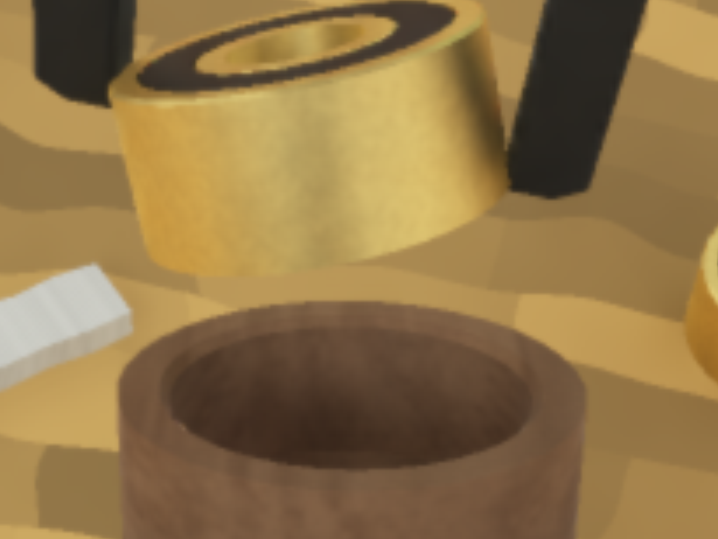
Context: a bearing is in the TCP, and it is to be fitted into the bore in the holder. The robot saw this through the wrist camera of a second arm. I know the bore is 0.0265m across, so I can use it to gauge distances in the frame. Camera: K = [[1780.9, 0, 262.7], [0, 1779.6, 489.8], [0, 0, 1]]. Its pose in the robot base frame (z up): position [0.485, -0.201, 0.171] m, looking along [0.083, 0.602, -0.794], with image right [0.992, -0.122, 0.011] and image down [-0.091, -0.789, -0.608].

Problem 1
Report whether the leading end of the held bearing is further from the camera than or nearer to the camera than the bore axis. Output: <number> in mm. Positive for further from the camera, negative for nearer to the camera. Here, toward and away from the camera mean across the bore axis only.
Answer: +1
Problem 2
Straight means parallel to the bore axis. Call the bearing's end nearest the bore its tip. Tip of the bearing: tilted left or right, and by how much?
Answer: Right by 11°
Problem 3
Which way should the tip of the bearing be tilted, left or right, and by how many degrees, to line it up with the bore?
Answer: Left, 11 degrees
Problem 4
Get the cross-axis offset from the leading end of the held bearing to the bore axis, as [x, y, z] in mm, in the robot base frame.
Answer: [1.7, -1.4, 0.6]
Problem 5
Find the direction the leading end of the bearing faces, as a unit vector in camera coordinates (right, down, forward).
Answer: [0.20, 0.89, 0.42]
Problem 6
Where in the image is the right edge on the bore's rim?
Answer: (532, 387)
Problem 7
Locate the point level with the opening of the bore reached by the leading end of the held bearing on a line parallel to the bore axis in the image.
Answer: (324, 377)
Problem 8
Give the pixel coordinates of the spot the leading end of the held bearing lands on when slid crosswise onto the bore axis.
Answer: (354, 215)
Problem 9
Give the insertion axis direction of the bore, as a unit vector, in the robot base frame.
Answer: [-0.04, -0.43, -0.90]
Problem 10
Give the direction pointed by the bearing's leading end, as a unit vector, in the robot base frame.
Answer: [0.15, -0.47, -0.87]
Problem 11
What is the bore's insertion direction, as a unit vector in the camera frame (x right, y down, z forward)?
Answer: [0.00, 0.89, 0.46]
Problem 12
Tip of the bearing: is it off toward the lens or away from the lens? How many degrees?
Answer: Toward the lens, 2°
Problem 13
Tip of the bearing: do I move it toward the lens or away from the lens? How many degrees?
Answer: Away from the lens, 2°
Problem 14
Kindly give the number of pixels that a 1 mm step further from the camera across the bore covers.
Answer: 5.5
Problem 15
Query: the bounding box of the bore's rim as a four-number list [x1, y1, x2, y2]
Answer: [169, 318, 533, 464]
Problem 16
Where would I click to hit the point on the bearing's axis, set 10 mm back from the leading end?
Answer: (299, 69)
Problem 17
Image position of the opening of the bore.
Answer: (350, 384)
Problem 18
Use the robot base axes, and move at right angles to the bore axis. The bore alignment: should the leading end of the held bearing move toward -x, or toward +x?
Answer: +x
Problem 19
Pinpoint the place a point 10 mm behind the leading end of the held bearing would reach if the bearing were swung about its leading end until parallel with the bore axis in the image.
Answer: (328, 67)
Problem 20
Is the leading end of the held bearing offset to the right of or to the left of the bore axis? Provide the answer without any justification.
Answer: left
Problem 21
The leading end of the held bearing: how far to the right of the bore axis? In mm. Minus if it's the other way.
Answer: -2
